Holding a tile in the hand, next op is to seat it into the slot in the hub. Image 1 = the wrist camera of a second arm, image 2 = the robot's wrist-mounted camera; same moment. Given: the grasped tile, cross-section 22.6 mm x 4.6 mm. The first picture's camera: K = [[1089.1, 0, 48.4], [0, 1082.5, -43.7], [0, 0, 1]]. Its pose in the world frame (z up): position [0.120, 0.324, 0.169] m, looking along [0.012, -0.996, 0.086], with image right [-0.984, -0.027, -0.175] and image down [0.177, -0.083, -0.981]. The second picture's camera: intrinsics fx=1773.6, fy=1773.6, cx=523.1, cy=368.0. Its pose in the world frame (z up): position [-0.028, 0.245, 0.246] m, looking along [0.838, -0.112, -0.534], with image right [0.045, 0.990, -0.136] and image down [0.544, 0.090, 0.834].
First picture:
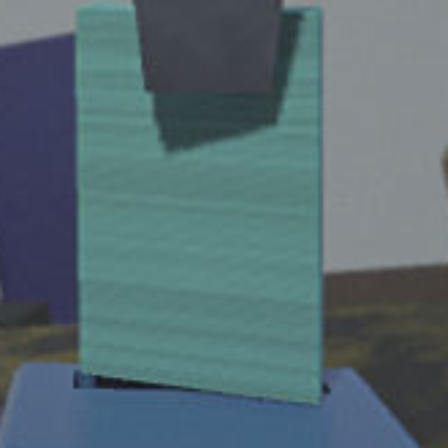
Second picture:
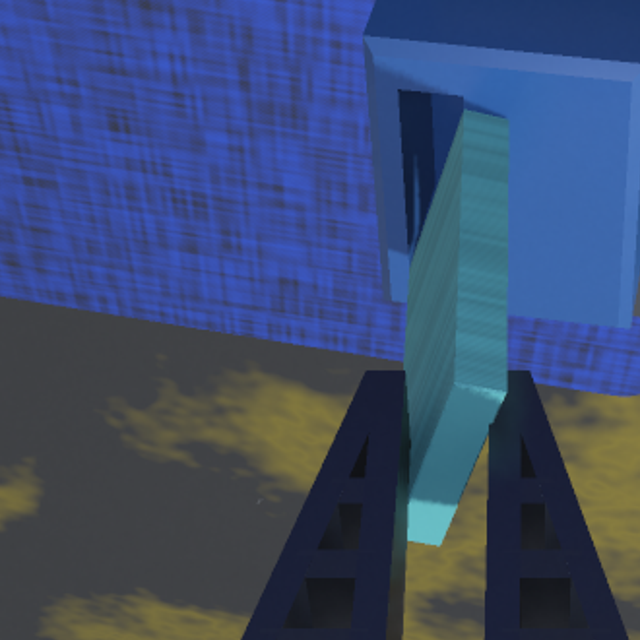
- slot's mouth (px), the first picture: [198, 381]
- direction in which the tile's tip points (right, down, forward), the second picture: [0.00, -0.74, 0.67]
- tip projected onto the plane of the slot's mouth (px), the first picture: [200, 388]
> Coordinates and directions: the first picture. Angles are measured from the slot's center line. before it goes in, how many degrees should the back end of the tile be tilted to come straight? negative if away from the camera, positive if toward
-9°
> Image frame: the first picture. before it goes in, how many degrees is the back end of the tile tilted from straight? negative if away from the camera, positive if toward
+9°
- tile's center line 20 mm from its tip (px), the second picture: [451, 337]
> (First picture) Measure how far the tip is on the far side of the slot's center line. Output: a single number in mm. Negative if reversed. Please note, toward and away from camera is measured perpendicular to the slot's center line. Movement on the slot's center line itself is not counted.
-2
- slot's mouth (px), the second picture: [434, 187]
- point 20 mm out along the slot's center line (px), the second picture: [393, 324]
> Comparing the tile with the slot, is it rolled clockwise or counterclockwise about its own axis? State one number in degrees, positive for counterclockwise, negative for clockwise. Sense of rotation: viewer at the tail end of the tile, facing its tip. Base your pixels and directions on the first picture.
-16
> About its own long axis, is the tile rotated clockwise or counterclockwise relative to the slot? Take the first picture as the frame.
clockwise
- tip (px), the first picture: [200, 379]
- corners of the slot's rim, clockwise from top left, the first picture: [74, 369], [318, 374], [332, 393], [72, 388]
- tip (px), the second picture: [457, 195]
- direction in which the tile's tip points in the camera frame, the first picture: [0.02, 1.00, 0.06]
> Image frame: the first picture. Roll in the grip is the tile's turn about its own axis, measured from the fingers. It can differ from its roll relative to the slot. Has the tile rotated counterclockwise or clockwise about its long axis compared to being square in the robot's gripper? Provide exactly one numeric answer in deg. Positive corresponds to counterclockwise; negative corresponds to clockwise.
-16
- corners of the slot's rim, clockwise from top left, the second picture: [397, 89], [463, 96], [468, 277], [409, 270]
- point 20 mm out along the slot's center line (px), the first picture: [196, 175]
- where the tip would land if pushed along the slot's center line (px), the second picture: [458, 190]
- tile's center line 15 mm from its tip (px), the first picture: [199, 227]
